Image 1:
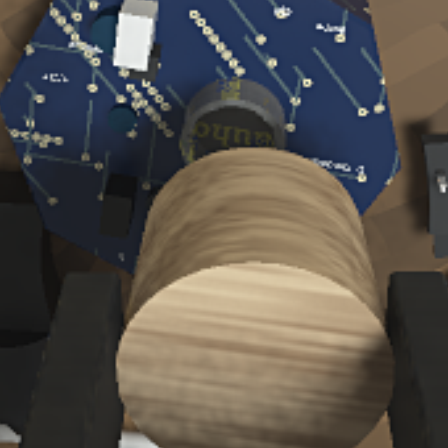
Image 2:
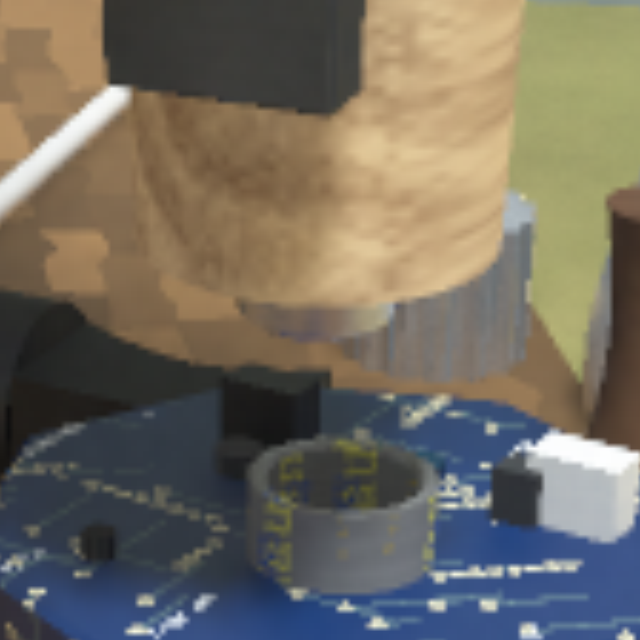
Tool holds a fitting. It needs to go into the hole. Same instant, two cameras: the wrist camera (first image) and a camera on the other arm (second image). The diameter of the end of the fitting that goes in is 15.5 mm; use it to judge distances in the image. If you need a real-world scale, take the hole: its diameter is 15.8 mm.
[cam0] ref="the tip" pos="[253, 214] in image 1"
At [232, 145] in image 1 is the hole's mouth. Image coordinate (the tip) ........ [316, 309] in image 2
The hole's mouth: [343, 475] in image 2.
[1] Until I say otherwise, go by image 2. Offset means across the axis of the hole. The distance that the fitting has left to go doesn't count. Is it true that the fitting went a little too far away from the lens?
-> No
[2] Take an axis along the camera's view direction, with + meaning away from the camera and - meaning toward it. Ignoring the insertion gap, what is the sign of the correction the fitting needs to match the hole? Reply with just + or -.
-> +
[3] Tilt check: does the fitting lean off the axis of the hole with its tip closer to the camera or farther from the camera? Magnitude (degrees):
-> Farther, 2 degrees
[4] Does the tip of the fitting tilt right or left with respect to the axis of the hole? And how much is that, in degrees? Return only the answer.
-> Right, 1 degree
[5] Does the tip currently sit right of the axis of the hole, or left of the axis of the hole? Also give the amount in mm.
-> Left, 3.4 mm
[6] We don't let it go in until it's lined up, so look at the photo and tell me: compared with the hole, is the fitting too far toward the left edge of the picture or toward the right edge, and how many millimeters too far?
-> Toward the left edge, 3.4 mm
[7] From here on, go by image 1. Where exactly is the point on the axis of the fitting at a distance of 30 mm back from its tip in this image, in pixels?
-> [254, 338]
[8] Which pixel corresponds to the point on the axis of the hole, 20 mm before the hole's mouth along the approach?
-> [226, 206]
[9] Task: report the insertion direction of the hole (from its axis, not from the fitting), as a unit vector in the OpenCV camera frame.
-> [0.07, -0.40, 0.91]
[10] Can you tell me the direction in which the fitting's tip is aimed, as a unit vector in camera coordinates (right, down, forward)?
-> [0.03, -0.40, 0.92]
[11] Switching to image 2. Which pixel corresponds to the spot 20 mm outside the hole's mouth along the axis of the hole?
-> [352, 288]
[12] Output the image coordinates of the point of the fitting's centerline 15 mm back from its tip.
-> [320, 160]
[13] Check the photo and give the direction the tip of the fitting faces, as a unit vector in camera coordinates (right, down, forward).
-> [-0.02, 0.84, 0.54]
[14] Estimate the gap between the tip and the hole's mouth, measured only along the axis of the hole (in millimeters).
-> 19.0 mm
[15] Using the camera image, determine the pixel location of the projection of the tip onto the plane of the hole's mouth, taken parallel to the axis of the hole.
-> [309, 488]
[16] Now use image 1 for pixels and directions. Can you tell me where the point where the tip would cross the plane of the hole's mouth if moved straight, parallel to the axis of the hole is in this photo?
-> [256, 155]
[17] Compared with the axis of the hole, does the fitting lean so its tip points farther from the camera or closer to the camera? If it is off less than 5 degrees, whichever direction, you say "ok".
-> ok
